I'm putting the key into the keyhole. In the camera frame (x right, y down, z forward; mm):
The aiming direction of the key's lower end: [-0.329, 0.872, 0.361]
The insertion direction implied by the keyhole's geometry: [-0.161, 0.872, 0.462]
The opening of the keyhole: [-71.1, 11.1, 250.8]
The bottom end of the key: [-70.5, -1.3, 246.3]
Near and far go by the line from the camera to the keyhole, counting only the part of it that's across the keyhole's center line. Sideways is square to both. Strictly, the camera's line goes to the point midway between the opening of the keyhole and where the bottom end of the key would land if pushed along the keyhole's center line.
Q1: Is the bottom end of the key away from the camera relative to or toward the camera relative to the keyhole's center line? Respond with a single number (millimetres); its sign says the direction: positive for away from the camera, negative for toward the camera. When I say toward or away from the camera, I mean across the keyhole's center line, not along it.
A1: 2

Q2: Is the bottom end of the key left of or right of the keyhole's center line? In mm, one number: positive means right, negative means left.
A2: -1

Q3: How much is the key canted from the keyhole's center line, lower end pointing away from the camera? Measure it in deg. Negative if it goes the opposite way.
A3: -3

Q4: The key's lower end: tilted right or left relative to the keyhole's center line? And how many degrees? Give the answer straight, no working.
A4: 11° left
